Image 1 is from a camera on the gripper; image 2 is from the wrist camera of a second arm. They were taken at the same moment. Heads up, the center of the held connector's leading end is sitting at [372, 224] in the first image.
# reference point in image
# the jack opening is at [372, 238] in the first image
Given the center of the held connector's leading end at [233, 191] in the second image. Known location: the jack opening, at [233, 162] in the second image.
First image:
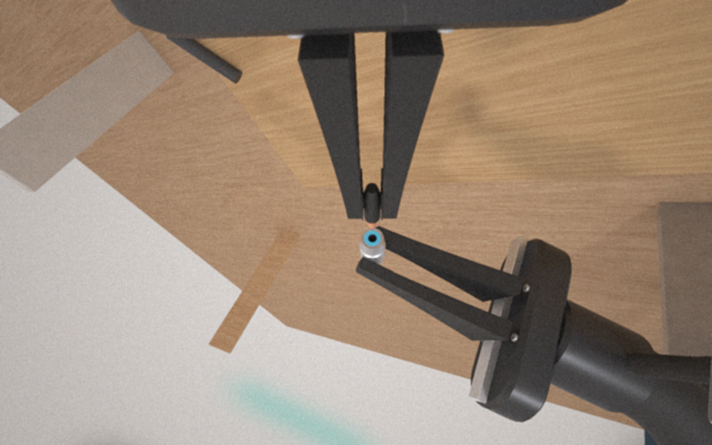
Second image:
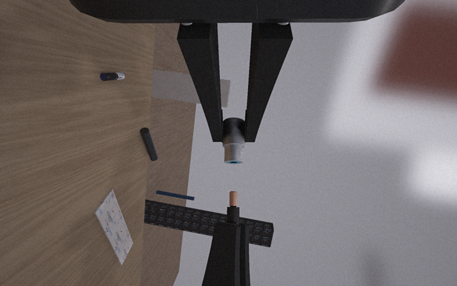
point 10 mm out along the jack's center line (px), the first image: [372, 232]
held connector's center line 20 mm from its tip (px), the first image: [372, 208]
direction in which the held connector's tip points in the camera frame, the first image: [0.05, 0.41, 0.91]
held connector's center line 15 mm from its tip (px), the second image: [233, 212]
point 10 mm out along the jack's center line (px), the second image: [233, 175]
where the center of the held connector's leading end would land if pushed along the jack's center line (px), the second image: [233, 162]
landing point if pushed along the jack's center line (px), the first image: [372, 238]
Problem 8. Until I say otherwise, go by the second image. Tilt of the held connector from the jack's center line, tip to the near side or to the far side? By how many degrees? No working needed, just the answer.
0°
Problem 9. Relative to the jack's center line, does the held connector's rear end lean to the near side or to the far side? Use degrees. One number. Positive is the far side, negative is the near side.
0
